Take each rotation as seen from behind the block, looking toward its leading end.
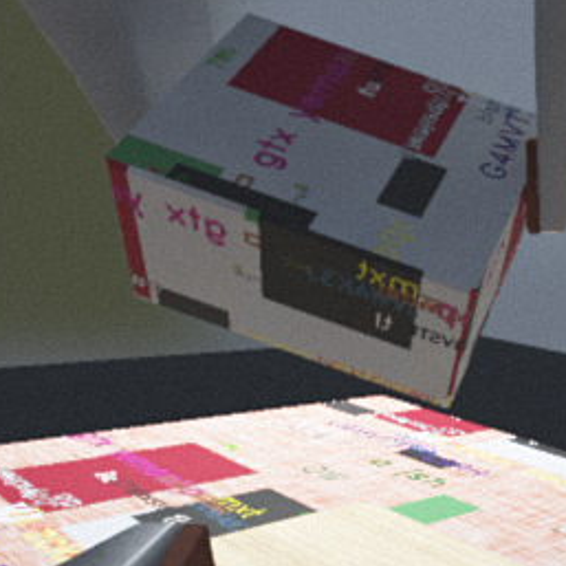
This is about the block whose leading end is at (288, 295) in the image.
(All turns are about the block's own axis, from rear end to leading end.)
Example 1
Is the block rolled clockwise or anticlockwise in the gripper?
Anticlockwise
